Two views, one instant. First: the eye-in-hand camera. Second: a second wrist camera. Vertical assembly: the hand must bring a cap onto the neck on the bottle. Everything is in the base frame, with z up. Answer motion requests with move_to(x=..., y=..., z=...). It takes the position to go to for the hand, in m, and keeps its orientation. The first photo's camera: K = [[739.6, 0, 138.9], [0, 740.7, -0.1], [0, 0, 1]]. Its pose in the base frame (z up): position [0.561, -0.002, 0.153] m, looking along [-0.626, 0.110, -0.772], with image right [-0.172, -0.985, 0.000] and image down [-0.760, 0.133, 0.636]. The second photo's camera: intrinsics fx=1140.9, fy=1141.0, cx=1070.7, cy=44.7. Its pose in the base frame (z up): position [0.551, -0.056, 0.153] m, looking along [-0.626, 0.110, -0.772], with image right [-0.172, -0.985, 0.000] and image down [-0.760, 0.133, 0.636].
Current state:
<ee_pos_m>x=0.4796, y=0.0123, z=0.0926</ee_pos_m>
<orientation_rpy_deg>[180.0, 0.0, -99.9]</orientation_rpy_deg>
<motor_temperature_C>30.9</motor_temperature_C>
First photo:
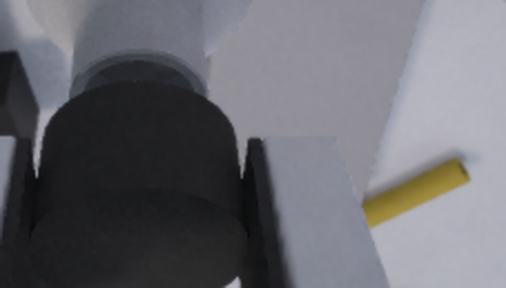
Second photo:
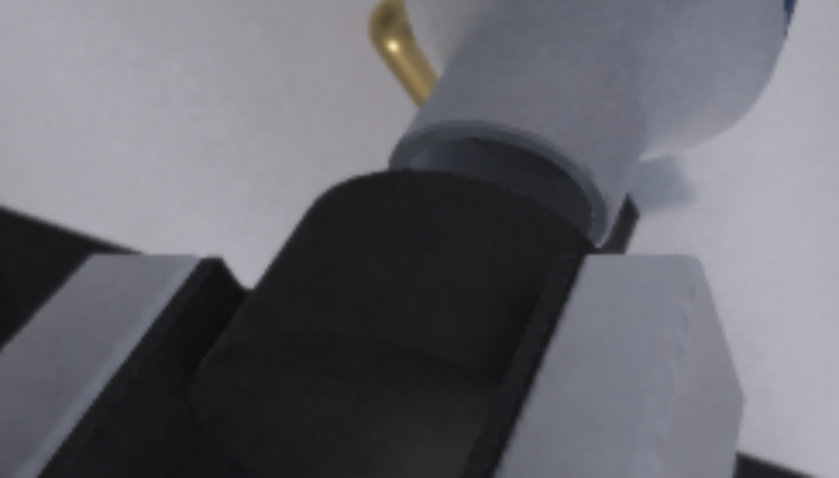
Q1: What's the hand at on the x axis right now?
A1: 0.4796 m

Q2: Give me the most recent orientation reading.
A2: [180.0, 0.0, -99.9]

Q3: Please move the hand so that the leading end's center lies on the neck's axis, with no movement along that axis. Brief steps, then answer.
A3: Now at x=0.4796, y=0.0123, z=0.0926
Move by x=0.0000, y=0.0001, z=0.0000
x: 0.4796 + 0.0000 = 0.4796
y: 0.0123 + 0.0001 = 0.0124
z: 0.0926 + 0.0000 = 0.0926
Answer: move_to(x=0.4796, y=0.0124, z=0.0926)

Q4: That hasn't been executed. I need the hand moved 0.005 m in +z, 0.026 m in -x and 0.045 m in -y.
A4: move_to(x=0.4536, y=-0.0327, z=0.0976)
